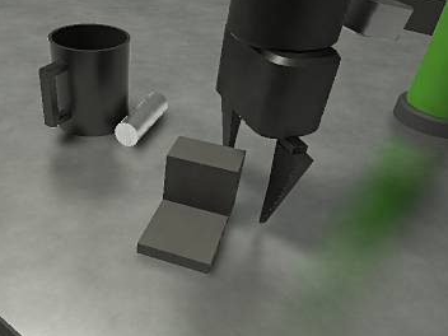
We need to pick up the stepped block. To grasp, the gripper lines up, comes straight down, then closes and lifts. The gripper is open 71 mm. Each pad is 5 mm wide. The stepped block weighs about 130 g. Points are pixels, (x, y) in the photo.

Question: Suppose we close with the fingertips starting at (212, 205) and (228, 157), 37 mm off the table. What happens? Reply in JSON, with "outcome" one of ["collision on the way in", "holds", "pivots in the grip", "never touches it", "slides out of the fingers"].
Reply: {"outcome": "holds"}
